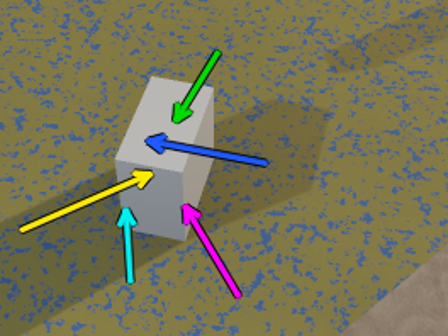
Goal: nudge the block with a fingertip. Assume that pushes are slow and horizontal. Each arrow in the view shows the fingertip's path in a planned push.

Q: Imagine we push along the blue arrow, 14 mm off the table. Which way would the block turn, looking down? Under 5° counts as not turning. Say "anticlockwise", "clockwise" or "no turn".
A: anticlockwise
